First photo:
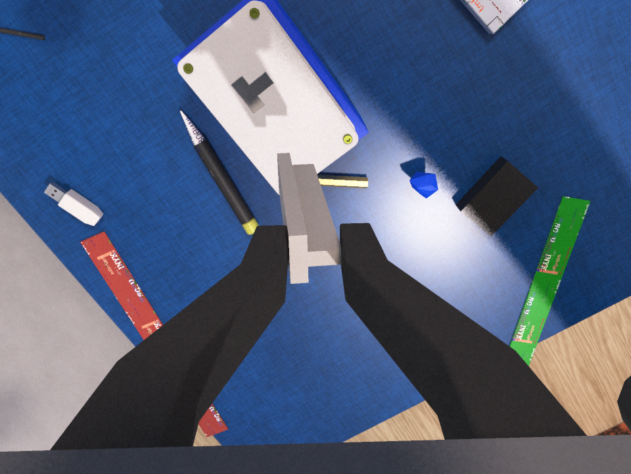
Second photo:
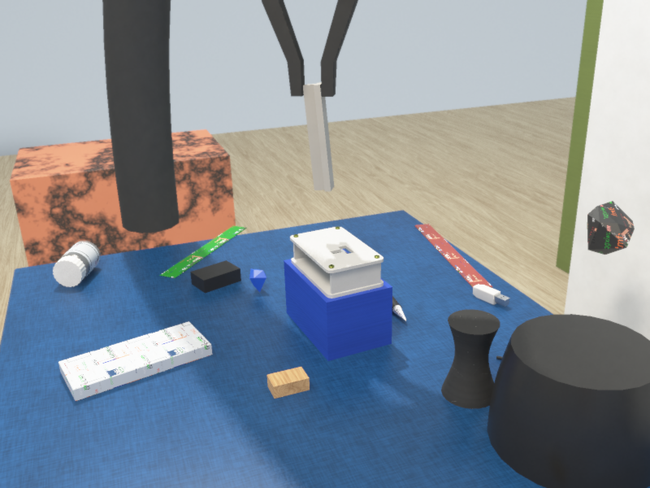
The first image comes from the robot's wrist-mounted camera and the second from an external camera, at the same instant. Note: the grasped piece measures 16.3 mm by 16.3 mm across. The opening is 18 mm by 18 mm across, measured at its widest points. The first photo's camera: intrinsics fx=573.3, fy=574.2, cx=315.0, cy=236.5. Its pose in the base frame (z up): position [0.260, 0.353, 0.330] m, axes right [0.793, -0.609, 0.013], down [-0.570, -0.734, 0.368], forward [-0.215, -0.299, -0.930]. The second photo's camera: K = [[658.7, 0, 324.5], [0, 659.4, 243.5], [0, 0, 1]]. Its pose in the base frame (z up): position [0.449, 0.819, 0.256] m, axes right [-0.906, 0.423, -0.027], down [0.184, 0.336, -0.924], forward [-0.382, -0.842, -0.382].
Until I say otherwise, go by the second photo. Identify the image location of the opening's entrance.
[340, 250]
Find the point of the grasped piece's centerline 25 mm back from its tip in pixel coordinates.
[320, 162]
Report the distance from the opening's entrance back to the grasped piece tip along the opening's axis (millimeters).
46
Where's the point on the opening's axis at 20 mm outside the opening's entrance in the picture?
[340, 229]
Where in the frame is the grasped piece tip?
[323, 189]
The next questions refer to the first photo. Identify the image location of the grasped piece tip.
[295, 170]
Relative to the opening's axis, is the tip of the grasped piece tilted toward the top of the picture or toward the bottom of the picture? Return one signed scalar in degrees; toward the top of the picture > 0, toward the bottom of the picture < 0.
2.1
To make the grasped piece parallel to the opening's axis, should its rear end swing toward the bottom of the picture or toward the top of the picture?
Up
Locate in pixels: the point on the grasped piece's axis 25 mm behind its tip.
[299, 187]
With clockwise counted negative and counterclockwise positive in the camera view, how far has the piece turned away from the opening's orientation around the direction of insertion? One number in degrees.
-35.8°
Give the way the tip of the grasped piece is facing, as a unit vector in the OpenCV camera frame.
[-0.10, -0.40, 0.91]
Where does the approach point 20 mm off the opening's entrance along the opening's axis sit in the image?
[252, 94]
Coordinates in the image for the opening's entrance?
[255, 88]
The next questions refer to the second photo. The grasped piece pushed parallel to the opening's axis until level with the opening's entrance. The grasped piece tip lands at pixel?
[325, 236]
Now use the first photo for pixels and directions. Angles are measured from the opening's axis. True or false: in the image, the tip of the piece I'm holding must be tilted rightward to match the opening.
True
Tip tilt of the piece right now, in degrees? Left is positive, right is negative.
+4.9°
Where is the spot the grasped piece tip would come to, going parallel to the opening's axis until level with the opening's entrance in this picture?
[297, 147]
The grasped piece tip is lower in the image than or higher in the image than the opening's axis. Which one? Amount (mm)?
30 mm lower
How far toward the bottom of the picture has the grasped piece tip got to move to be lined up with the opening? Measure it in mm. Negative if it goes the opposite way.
-30
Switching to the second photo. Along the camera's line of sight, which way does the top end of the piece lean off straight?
Away from the camera
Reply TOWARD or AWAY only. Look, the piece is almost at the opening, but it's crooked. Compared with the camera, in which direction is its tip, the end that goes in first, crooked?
TOWARD
